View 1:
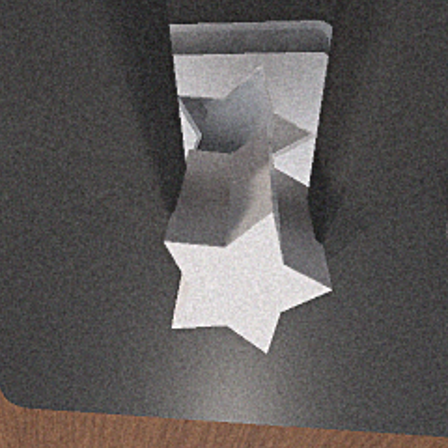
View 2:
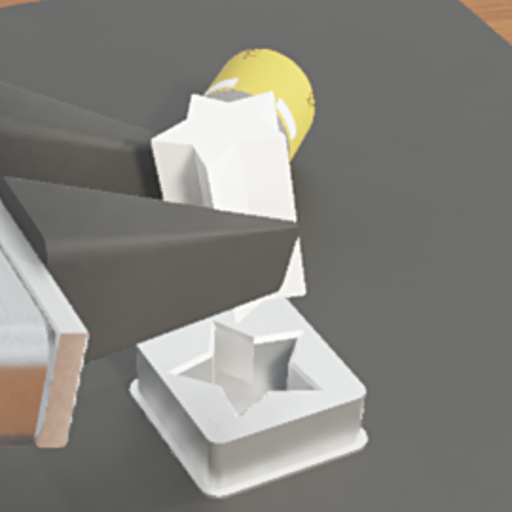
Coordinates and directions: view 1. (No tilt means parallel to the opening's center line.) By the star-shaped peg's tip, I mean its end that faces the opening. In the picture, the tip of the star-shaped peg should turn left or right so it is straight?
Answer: right

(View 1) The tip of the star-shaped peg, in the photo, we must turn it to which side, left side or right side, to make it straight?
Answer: right

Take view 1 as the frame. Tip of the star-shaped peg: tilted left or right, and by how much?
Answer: Left by 2°

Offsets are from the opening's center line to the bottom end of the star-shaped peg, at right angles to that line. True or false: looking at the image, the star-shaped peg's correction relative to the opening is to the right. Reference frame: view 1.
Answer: False

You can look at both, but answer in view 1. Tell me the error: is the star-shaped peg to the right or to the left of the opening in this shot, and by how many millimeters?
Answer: To the right, 2.6 millimeters

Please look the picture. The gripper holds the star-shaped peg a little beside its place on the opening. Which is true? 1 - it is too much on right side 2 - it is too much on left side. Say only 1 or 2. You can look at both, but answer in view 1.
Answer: 1

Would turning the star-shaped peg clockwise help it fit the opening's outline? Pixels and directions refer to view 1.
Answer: No.

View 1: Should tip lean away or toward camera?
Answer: toward
